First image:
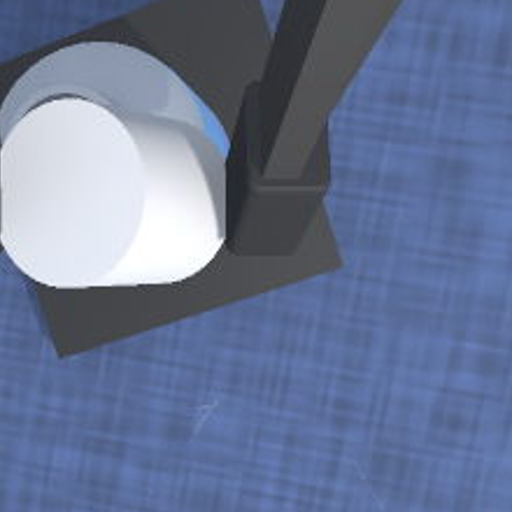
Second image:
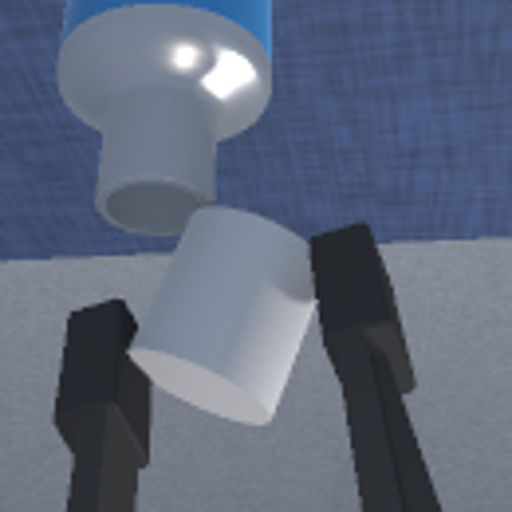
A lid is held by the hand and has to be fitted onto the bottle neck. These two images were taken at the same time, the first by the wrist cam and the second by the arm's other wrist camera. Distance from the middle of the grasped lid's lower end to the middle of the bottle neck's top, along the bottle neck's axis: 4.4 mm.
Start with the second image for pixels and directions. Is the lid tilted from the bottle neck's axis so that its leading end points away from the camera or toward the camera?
Toward
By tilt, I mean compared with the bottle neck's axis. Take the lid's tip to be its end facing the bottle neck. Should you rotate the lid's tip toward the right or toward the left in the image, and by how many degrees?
Toward the left, 21°
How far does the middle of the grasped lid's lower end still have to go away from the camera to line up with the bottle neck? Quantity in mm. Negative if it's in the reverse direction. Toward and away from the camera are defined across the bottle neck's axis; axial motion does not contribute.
-2.4
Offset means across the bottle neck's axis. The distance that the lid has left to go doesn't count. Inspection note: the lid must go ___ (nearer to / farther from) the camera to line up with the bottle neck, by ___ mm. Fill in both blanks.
Nearer to, 2.4 mm
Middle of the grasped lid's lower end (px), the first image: (160, 201)
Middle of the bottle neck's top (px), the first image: (64, 146)
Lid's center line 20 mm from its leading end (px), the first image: (85, 196)
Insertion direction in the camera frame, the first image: [0.20, -0.15, 0.97]
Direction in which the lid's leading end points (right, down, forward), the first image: [0.54, -0.11, 0.83]
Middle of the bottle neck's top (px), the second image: (154, 208)
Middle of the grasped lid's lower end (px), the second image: (258, 245)
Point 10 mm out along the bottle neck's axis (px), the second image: (149, 264)
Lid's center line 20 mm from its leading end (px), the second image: (210, 358)
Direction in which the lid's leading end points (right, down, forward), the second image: [0.40, -0.78, 0.49]
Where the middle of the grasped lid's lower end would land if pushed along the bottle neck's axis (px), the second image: (259, 221)
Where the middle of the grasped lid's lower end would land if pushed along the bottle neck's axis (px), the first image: (164, 202)
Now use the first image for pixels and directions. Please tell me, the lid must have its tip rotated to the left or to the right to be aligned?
To the left.
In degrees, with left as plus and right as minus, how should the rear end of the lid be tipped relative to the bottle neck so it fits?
-22°
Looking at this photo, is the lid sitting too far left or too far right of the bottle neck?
It's sitting too far right.
